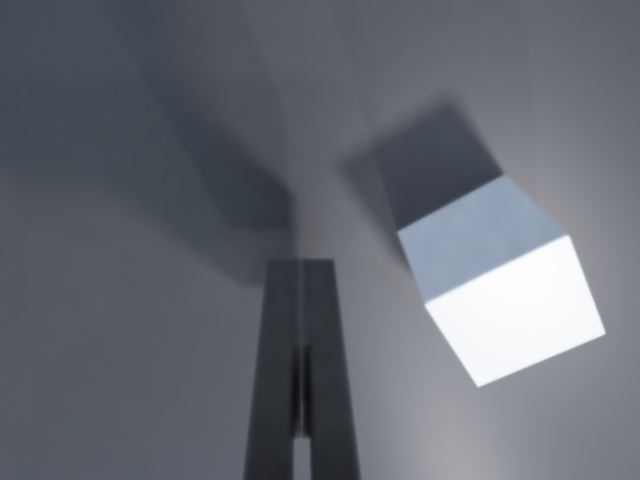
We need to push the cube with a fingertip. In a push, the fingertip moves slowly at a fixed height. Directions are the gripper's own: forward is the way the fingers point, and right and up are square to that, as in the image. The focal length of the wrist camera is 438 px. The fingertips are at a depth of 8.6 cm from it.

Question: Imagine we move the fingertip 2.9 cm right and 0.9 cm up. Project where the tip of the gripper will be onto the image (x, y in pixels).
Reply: (452, 266)

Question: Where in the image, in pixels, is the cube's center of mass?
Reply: (491, 278)

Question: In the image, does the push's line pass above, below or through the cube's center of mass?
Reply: Above it

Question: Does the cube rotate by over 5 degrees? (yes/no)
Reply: yes
